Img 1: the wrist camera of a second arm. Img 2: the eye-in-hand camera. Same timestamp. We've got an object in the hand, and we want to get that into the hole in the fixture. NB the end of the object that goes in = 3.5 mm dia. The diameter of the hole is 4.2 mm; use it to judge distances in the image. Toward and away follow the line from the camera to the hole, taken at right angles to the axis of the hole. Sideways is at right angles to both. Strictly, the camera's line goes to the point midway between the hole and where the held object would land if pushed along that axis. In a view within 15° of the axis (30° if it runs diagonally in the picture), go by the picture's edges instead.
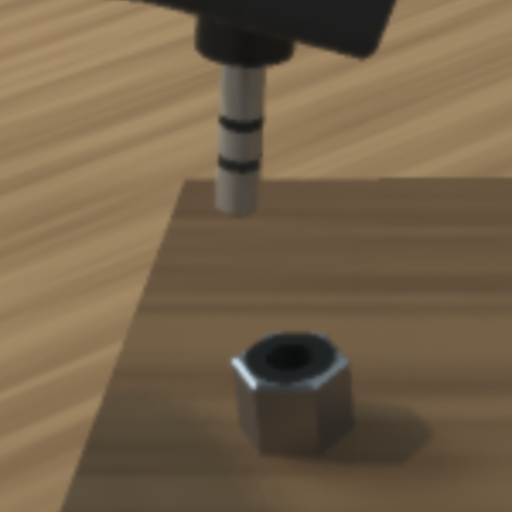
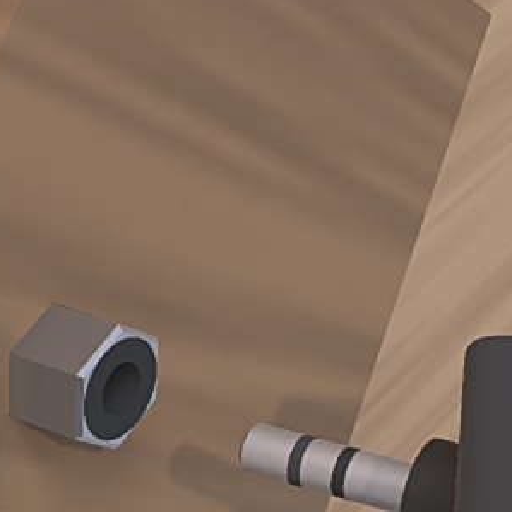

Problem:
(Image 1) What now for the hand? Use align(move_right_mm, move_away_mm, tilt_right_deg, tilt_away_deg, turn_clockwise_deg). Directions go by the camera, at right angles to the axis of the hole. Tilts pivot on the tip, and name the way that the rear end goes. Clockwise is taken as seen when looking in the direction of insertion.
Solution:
align(3.1, 0.2, -8, -1, 0)
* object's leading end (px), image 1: (237, 210)
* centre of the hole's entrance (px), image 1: (290, 357)
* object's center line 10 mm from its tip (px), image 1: (242, 96)
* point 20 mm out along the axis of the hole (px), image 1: (269, 148)
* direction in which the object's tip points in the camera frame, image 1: [-0.08, 0.84, 0.54]
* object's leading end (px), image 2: (247, 445)
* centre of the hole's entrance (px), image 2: (120, 388)
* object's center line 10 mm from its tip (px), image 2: (371, 479)
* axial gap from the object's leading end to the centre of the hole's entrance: 14.8 mm
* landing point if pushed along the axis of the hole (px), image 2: (93, 392)
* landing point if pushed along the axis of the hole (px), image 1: (254, 362)

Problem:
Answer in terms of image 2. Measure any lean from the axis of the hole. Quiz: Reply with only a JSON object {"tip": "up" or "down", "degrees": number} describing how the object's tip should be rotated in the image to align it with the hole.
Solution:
{"tip": "up", "degrees": 3}

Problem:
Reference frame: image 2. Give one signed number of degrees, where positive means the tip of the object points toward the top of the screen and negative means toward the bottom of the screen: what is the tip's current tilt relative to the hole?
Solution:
-3

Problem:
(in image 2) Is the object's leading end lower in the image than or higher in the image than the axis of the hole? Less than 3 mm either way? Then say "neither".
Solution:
neither

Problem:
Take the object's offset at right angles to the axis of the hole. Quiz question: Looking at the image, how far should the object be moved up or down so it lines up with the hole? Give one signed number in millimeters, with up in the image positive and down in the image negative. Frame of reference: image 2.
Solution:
+0.9 mm
